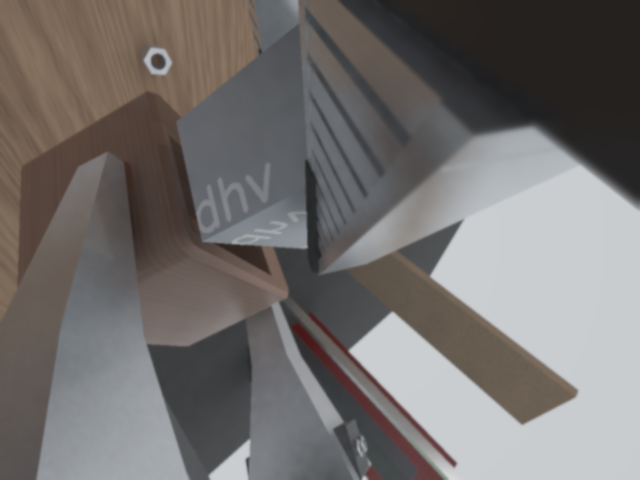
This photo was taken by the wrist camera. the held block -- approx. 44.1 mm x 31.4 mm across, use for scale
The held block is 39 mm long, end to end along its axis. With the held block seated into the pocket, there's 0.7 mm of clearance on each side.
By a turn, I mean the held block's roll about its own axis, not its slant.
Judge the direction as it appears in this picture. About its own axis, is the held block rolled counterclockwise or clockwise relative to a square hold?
Counterclockwise
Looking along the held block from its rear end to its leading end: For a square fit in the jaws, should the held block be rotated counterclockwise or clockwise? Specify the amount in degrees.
Clockwise, 22°
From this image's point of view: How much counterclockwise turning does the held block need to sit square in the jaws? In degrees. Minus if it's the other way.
-22
